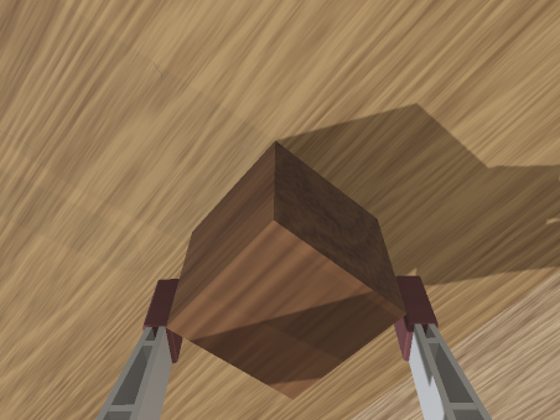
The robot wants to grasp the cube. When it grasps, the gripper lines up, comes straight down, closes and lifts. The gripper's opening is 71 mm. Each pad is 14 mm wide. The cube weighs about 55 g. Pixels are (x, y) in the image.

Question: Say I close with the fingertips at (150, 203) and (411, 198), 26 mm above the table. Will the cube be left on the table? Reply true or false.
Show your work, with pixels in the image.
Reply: Way in: clear.
The fingers overlap it by 19 mm from their tips.
They meet a corner or a slope.
That's too steep for friction to hold.
Answer: true
